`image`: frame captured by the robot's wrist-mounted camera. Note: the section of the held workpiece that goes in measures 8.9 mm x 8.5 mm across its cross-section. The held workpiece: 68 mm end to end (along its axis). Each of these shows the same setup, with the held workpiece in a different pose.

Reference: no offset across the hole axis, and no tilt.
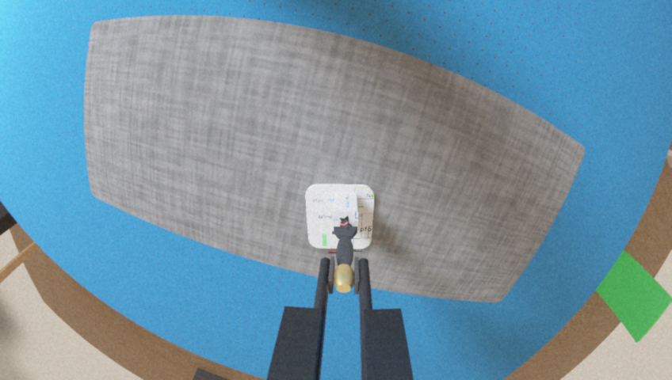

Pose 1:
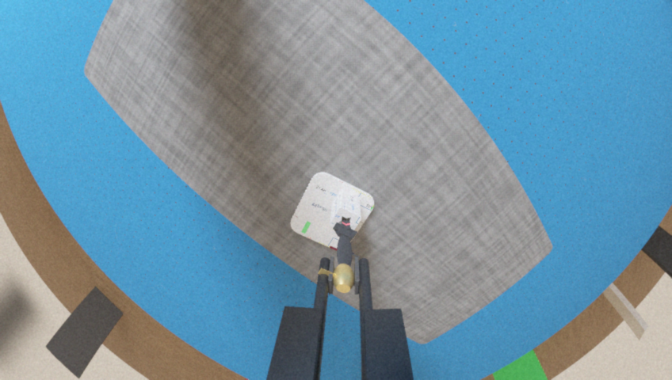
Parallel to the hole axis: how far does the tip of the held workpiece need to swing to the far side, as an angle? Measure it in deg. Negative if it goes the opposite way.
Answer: 0
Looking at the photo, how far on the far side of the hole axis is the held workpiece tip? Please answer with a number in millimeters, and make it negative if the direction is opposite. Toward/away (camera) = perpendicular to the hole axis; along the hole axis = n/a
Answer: 0.0
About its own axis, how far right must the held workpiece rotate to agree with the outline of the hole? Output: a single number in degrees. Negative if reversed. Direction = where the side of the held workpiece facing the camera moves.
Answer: 0
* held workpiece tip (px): (345, 222)
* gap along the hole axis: 0.2 mm

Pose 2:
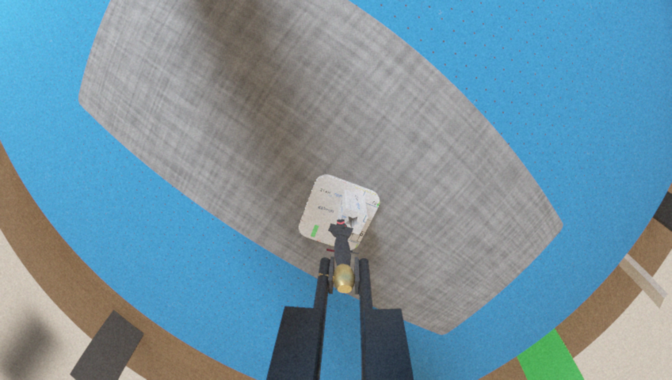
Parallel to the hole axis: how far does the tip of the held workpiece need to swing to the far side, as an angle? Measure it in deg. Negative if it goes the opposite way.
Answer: 1
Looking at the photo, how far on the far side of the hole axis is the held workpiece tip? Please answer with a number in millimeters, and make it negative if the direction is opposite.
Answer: -1.3
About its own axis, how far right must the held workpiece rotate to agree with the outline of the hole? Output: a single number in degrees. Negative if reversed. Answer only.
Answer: 6
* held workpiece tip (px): (340, 220)
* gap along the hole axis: 0.5 mm

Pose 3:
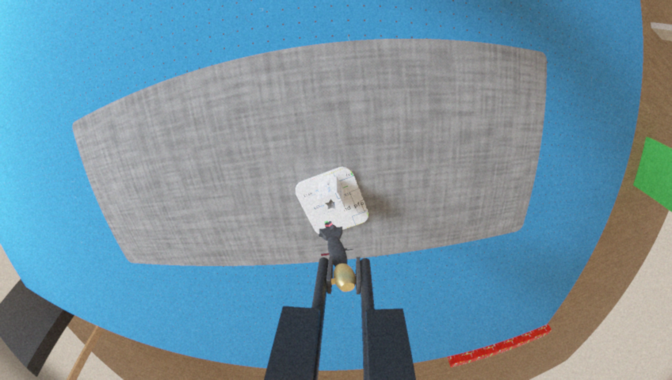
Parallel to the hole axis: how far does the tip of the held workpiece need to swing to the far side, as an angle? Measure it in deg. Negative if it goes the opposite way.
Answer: -4
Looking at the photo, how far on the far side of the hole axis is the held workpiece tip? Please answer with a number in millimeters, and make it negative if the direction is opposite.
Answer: -0.1
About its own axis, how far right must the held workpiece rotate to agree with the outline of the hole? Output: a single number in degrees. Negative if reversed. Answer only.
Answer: -21
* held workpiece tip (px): (328, 223)
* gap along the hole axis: 28.2 mm

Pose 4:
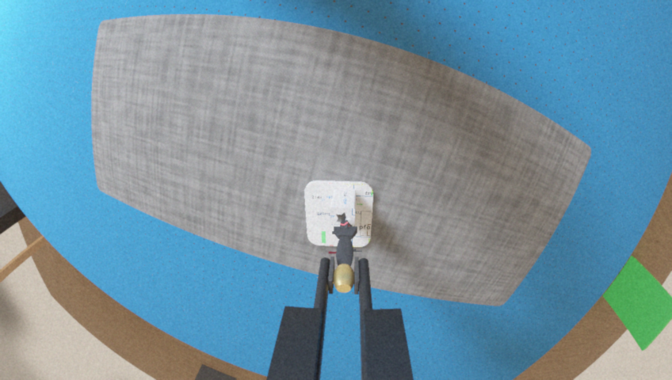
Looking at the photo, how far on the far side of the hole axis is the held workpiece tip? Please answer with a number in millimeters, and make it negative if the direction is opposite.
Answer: 2.3
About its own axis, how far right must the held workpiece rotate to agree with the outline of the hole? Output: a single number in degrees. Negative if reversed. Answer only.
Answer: 0
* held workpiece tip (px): (345, 222)
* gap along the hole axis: 0.7 mm

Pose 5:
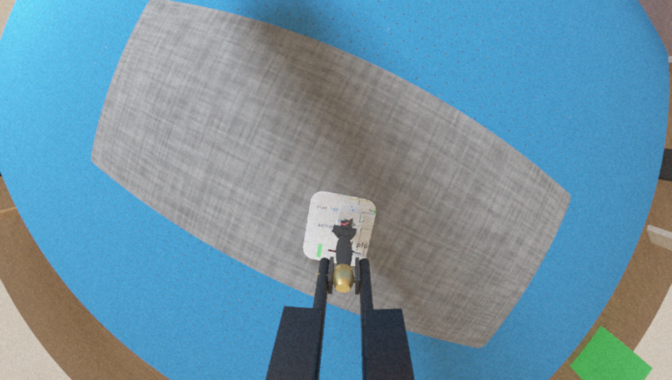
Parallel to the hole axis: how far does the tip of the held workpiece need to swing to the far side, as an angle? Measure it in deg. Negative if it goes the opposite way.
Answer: 15
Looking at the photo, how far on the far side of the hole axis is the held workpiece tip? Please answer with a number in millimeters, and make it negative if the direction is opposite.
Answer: -3.2
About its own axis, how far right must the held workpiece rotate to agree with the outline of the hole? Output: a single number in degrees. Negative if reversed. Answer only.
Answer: -1
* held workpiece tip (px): (345, 222)
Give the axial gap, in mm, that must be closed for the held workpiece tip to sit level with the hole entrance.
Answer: Hard to tell from this far: about 0 to 11 mm. A closer look would help.

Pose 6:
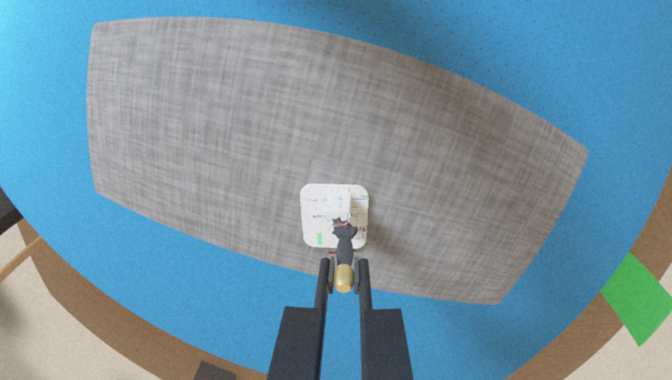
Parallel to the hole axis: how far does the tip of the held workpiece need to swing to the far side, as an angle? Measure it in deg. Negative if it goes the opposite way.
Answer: -1
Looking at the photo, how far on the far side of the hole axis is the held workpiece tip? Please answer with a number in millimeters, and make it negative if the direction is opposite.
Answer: -1.4
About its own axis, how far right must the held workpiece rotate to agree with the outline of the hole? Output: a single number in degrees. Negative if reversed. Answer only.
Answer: 0
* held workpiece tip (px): (345, 222)
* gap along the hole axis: 0.2 mm

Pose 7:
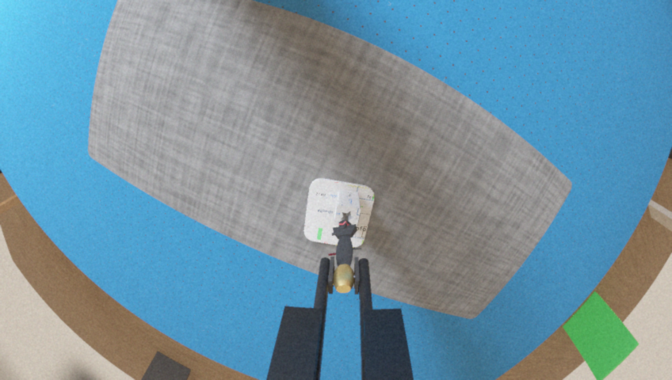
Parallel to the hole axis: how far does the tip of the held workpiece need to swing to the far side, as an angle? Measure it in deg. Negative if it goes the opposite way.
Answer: 3
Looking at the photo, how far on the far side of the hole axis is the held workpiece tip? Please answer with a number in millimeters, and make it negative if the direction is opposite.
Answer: -2.0
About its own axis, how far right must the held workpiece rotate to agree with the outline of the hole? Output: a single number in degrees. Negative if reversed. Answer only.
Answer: 21
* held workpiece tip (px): (344, 221)
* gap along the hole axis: 10.5 mm
